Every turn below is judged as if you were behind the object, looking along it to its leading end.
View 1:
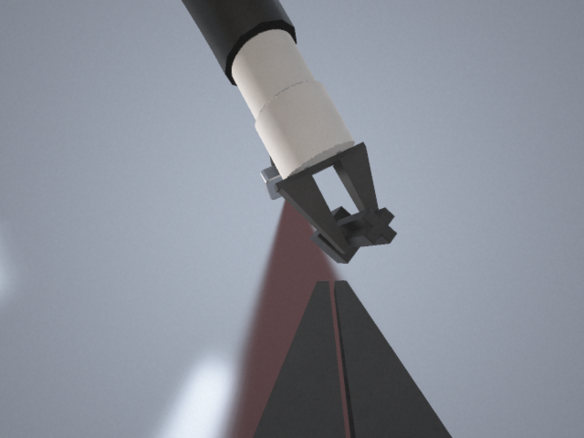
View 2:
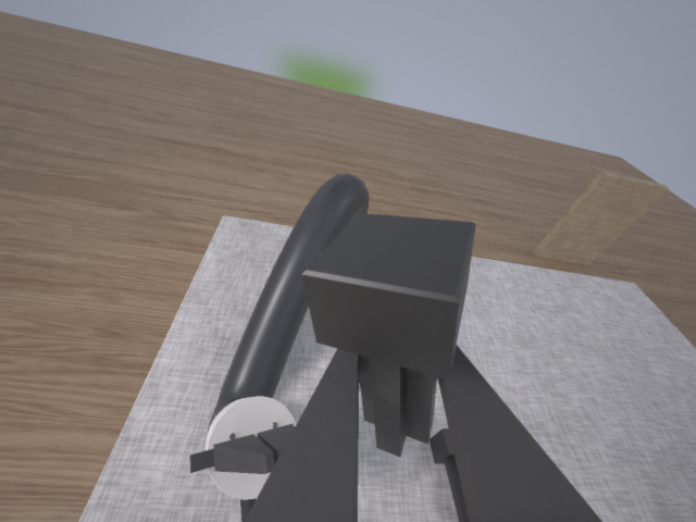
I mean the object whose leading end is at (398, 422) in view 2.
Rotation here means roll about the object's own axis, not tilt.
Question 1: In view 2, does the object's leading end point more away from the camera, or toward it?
away

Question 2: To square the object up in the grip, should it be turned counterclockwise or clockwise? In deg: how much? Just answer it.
21° counterclockwise
